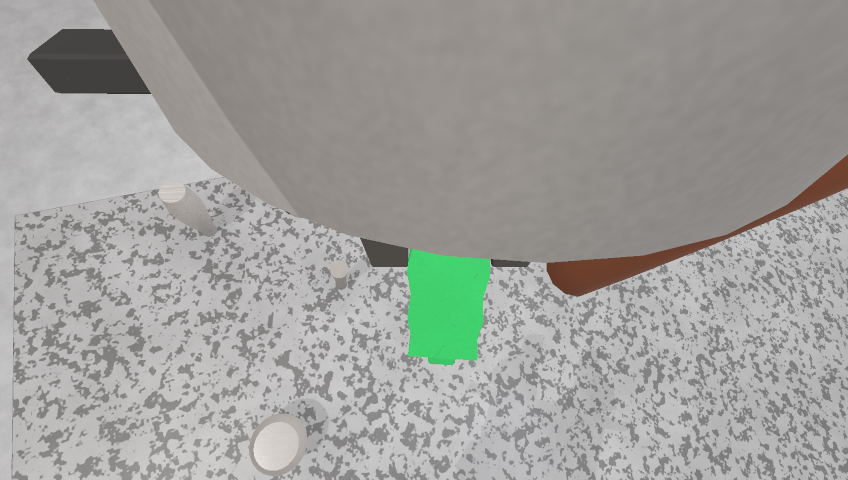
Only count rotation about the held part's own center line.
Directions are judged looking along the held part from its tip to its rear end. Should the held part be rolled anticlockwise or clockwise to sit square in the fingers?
Clockwise
